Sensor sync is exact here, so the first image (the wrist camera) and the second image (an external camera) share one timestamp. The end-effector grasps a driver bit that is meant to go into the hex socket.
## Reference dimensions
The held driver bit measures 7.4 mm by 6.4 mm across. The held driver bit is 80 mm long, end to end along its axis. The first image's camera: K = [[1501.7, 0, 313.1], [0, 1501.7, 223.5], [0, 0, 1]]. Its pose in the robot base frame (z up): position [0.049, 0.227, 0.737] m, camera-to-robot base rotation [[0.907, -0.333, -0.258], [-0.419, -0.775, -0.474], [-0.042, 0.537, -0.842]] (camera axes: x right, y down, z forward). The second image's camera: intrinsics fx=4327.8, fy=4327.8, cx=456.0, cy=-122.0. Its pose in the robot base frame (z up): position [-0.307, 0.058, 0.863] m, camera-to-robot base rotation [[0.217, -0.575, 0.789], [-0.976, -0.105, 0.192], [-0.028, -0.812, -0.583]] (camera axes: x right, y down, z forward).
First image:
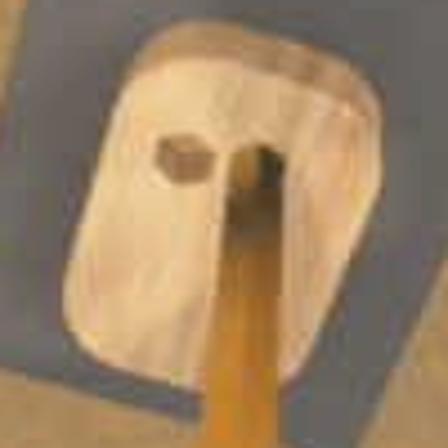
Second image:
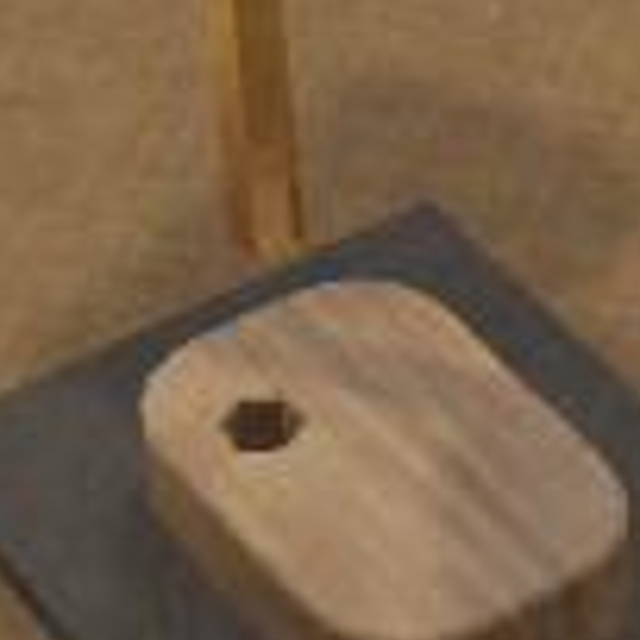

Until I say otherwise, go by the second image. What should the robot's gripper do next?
Swing the driver bit's back end 4 degrees closer to the camera, pivoting on its tip. Twist it 13 degrees clockwise, as seen from its back end. Shift the driver bit 2 mm left and 12 mm closer to the camera. Then push it straight in.
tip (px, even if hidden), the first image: (257, 167)
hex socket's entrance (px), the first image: (183, 161)
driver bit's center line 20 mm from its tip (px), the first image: (250, 255)
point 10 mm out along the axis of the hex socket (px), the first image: (173, 204)
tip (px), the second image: (267, 239)
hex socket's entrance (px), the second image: (261, 422)
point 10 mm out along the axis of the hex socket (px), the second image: (256, 345)
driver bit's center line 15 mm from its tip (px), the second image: (255, 113)
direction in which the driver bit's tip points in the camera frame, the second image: [0.05, 0.85, 0.52]
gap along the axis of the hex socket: 13 mm
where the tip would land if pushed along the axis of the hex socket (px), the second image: (274, 336)
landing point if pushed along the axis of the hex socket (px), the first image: (264, 114)
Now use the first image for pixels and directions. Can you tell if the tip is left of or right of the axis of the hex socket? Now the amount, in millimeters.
9 mm right
